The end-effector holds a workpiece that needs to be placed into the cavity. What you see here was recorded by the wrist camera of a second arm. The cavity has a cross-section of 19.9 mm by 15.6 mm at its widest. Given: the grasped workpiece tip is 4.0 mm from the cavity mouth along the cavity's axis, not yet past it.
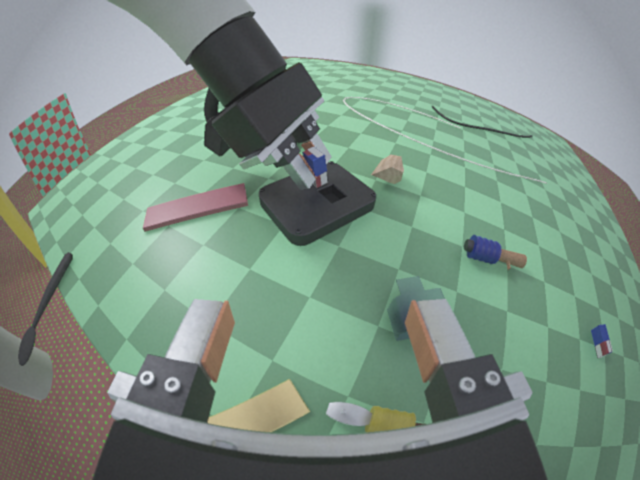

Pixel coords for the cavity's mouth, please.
(332, 192)

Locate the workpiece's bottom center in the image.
(317, 180)

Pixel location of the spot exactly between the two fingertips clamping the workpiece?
(316, 172)

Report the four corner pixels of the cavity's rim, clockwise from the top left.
(317, 190), (332, 184), (346, 196), (332, 202)

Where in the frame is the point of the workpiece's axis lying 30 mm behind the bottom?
(313, 153)

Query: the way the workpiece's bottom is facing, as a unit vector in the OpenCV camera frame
[0.10, 0.56, 0.82]

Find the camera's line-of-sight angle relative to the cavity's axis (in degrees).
51°

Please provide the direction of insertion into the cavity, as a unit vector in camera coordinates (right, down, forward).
[-0.02, 0.65, 0.76]

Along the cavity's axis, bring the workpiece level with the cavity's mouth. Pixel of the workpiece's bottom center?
(317, 184)

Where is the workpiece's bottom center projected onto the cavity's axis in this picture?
(332, 189)

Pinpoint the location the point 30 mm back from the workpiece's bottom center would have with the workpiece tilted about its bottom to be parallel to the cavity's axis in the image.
(318, 150)

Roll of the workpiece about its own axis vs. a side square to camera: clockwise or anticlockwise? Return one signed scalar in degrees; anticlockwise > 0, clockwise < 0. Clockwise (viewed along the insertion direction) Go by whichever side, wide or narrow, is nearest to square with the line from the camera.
29

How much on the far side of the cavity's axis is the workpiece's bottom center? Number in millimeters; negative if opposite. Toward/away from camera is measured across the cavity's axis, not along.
11.3

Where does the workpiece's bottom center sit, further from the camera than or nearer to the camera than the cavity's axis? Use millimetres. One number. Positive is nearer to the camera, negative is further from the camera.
-11.3

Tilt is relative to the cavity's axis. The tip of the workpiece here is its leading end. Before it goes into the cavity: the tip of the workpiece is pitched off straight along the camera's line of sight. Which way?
Away from the lens

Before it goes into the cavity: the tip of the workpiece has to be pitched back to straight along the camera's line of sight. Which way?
Toward the lens

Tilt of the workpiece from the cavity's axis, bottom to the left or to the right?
right

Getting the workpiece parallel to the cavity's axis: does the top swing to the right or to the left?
right

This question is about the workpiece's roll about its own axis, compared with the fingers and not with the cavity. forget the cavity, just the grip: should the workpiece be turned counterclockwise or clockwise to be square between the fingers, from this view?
counterclockwise

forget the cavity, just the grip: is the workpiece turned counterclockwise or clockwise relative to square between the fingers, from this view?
clockwise
